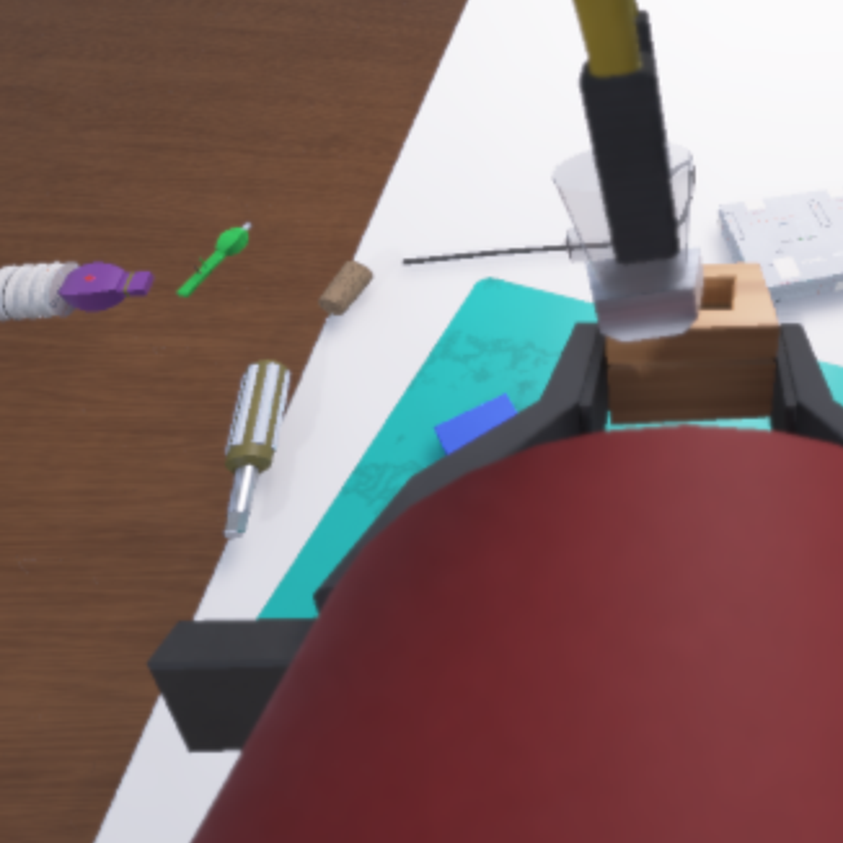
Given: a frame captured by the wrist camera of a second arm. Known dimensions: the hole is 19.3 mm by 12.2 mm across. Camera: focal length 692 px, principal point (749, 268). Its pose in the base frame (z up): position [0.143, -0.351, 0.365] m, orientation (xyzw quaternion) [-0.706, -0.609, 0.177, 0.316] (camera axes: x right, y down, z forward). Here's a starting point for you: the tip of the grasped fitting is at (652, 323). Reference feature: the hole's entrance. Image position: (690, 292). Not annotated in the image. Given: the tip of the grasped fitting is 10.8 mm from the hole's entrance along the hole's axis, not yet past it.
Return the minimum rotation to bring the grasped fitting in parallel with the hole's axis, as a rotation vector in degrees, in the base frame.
[-8, -2, -3]
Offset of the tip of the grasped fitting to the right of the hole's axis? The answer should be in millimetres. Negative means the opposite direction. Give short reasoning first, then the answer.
Tip at (652, 323), hole at (690, 292)
Gap along the axis ≈ 10.8 mm
Pushed straight in, it lands at (653, 378)
Its miss has a component of 36.0 px to the left
Scale that way ≈ 5.51 px/mm
Offset = 36.0 / 5.51 = 6.5 mm
So: -6.5
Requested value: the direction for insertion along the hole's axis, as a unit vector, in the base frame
[0.33, 0.00, -0.94]
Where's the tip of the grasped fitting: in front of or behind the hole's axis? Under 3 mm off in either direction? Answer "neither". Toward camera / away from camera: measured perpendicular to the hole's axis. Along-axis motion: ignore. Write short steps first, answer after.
Tip at (652, 323), hole at (690, 292)
Gap along the axis ≈ 10.8 mm
Pushed straight in, it lands at (653, 378)
Its miss has a component of 84.7 px toward the viewer
Scale that way ≈ 3.11 px/mm
Offset = 84.7 / 3.11 = 27.2 mm
So: In front
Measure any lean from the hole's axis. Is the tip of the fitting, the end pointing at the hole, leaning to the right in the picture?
Yes
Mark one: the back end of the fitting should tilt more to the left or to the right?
right
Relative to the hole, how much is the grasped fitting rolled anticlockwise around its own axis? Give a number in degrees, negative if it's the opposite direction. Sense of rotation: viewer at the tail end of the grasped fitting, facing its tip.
0
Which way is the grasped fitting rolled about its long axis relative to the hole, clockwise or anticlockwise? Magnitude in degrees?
0°
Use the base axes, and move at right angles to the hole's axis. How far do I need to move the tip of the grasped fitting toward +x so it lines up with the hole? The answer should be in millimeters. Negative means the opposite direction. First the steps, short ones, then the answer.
Move to the right ≈ 6.5 mm, along [0.13, 0.99, 0.05]
Move away from the viewer ≈ 27.2 mm, along [-0.93, 0.14, -0.33]
x: 6.5 × 0.13 + 27.2 × -0.93 = -24.5 mm
So: -24.5
